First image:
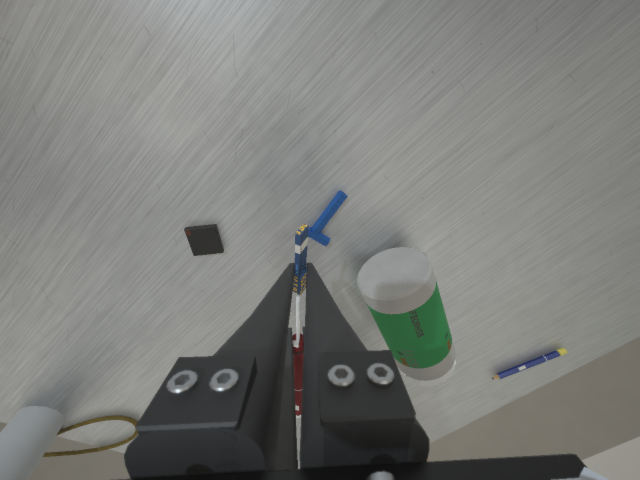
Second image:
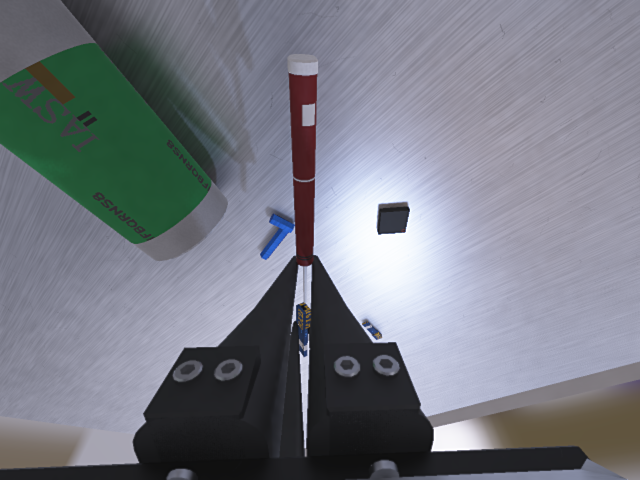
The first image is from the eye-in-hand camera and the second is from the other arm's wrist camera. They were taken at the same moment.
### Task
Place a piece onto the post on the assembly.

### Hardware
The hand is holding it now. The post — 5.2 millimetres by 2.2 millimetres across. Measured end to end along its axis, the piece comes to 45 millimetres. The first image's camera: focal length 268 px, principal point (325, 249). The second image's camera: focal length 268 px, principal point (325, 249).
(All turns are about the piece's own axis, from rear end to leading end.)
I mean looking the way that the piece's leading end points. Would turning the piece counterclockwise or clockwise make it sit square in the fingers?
Counterclockwise
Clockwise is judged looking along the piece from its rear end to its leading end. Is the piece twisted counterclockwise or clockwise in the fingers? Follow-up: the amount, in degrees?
27° clockwise
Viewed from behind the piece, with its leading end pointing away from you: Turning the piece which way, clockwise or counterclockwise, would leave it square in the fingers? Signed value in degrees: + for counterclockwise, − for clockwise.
27
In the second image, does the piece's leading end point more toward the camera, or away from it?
Toward
